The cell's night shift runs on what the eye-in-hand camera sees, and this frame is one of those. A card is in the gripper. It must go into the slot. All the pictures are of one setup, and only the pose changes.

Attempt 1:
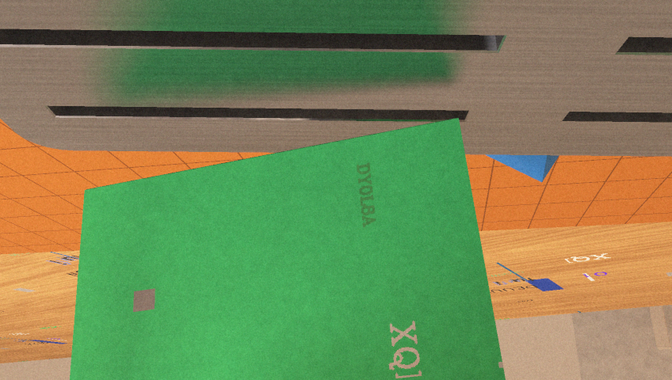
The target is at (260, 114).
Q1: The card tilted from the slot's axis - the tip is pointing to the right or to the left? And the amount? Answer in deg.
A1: Left, 5°
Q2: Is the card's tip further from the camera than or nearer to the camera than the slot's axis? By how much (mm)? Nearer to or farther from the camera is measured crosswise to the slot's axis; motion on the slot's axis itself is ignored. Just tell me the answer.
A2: Further, 2.9 mm
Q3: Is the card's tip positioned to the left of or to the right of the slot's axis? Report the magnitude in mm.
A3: Right, 0.2 mm
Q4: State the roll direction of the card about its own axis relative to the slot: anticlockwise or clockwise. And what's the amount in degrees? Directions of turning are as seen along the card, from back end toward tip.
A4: Anticlockwise, 16°
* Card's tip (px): (259, 156)
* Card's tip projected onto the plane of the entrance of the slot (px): (261, 124)
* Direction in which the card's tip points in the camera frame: [-0.08, -0.93, 0.36]

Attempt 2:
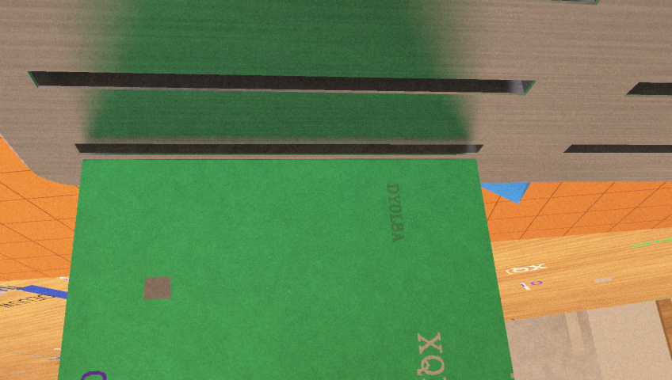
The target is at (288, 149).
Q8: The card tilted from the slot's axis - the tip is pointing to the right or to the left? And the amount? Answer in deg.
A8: 0°
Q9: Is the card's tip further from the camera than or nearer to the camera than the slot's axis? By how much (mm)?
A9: Further, 0.3 mm
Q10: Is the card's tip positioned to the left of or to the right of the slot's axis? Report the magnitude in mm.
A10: Left, 0.1 mm
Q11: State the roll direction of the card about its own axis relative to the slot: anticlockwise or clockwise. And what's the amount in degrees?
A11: 0°
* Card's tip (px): (288, 159)
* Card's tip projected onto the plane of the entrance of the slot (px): (288, 150)
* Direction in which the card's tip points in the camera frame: [-0.06, -0.92, 0.38]

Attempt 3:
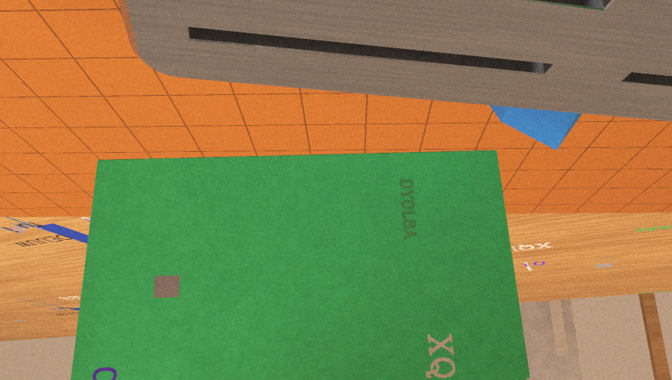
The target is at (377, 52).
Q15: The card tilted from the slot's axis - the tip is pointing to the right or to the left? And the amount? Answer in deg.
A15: Left, 2°
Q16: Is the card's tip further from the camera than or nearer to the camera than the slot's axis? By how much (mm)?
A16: Nearer, 2.6 mm
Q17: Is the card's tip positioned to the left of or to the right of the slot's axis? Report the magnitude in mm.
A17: Left, 11.3 mm
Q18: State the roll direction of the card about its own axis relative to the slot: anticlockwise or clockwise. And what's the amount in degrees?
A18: Anticlockwise, 8°
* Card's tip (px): (299, 155)
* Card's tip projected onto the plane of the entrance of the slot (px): (302, 42)
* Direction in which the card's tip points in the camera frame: [-0.03, -0.93, 0.36]

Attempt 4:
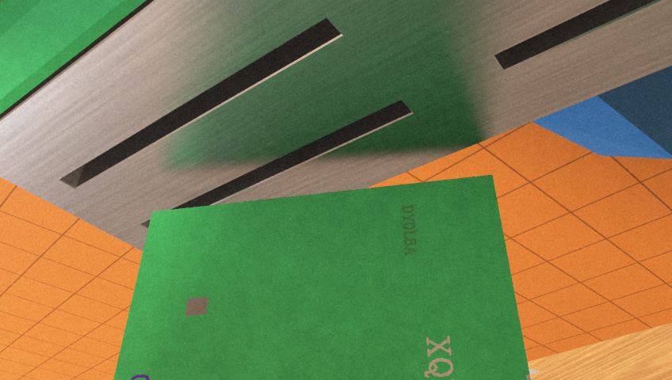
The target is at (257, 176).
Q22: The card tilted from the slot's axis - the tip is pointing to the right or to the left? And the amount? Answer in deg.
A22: Left, 2°
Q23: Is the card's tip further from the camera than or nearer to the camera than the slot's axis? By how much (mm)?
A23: Nearer, 1.9 mm
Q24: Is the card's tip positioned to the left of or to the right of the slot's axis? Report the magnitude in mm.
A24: Right, 9.4 mm
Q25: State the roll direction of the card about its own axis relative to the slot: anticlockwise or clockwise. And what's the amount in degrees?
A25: Clockwise, 26°
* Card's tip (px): (314, 194)
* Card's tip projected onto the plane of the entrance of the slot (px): (316, 176)
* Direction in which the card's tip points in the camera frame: [0.01, -0.81, 0.59]

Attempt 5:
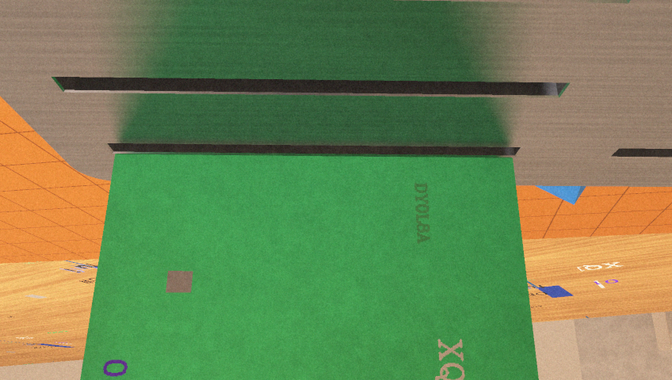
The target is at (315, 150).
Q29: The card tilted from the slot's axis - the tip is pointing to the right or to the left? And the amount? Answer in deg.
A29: 0°
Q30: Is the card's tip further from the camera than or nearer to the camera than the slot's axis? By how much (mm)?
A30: 0.0 mm
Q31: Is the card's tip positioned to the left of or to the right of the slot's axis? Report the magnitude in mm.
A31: 0.0 mm
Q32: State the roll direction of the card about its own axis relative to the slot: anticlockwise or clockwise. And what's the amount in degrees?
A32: 0°
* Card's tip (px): (314, 156)
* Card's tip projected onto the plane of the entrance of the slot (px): (315, 150)
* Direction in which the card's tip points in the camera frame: [0.00, -0.93, 0.36]

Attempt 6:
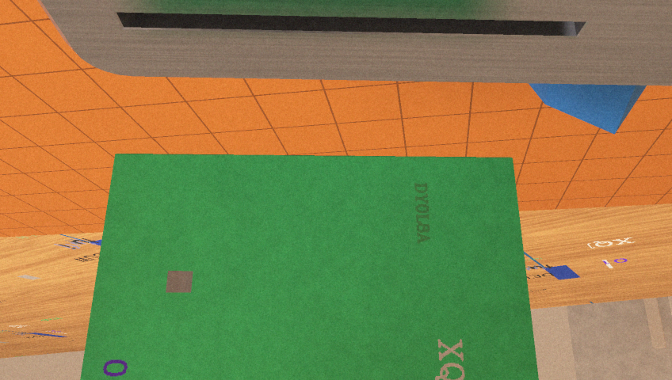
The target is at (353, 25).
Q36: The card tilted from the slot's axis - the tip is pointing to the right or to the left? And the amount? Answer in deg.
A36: 0°
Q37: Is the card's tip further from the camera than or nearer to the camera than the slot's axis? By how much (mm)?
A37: Further, 14.1 mm
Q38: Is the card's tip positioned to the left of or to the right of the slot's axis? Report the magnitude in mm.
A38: Left, 4.8 mm
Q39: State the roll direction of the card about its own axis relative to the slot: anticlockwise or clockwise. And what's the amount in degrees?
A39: Anticlockwise, 1°
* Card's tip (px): (314, 156)
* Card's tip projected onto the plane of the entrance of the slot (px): (316, 87)
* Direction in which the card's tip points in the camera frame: [0.00, -0.93, 0.36]
